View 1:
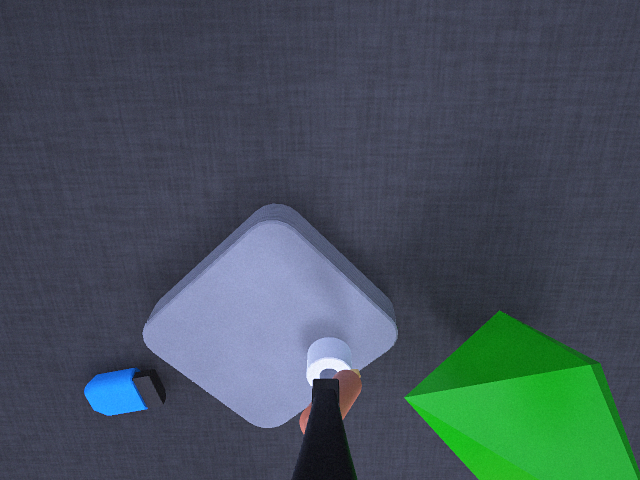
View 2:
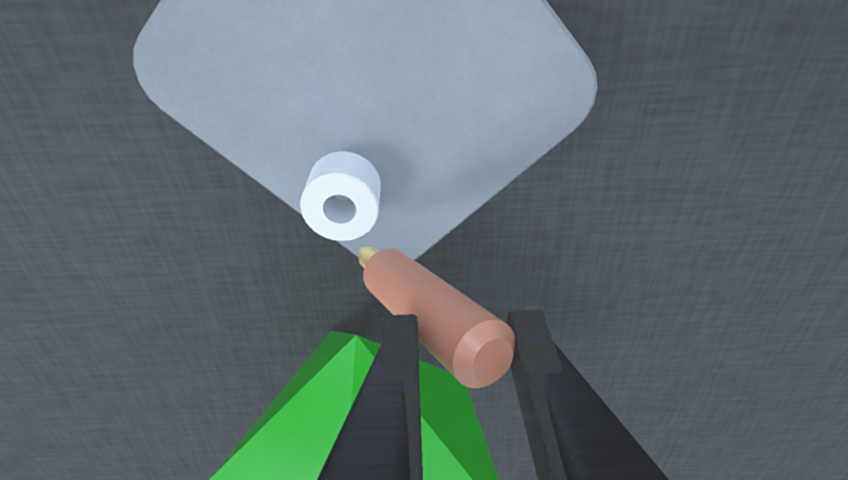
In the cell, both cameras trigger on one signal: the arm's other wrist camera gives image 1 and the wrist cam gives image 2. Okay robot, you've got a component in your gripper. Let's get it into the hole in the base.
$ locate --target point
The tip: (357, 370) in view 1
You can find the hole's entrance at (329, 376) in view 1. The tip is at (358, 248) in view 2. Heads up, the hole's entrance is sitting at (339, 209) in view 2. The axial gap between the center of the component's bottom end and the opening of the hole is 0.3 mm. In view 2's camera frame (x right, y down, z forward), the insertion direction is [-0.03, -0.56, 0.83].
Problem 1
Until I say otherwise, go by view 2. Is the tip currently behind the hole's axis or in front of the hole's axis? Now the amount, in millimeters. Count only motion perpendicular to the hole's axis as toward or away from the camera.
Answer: Behind, 10 mm

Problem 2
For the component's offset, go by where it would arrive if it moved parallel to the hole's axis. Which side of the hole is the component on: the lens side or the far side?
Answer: the far side

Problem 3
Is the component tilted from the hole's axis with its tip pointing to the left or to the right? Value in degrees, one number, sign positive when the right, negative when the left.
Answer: -20

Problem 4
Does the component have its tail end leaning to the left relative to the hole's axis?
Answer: No

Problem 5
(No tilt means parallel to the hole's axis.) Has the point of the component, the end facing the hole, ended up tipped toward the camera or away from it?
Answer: Away from it

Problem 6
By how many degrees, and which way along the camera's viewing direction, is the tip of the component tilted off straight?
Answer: 22° away from the camera
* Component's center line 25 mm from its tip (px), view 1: (343, 389)
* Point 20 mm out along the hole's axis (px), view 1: (329, 414)
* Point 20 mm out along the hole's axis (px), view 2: (328, 258)
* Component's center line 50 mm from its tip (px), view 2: (459, 333)
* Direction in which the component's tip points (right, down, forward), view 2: [-0.44, -0.26, 0.86]
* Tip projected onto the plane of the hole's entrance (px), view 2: (358, 247)
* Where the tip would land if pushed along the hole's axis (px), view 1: (357, 369)
